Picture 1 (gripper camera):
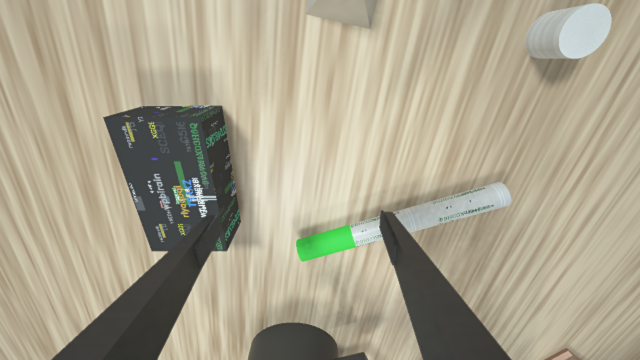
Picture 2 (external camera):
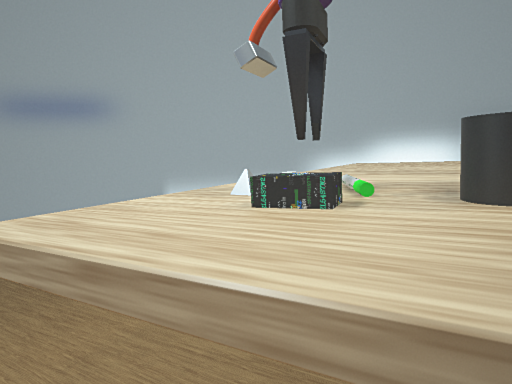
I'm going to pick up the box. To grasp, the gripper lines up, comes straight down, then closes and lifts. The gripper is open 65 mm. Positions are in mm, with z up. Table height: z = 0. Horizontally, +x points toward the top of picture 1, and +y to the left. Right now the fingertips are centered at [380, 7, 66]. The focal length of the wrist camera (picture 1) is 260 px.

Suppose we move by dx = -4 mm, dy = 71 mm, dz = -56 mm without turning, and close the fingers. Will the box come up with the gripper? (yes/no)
yes
